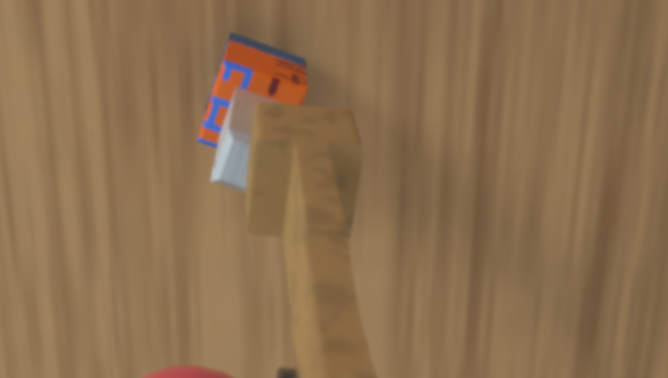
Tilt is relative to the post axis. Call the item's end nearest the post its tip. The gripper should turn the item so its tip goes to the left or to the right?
So the tip goes to the right.
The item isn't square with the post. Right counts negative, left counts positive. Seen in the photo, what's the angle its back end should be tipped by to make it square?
2.7°
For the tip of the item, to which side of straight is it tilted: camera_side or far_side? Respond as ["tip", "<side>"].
["tip", "camera_side"]
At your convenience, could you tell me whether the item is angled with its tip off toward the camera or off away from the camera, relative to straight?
Toward
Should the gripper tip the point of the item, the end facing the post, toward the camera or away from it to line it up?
Away from it
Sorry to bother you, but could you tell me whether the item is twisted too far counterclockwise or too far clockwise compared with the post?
Counterclockwise
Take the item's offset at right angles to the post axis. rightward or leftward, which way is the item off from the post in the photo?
rightward
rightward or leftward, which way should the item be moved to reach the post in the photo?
leftward
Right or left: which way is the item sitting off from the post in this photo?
right
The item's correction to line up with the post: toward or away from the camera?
Away
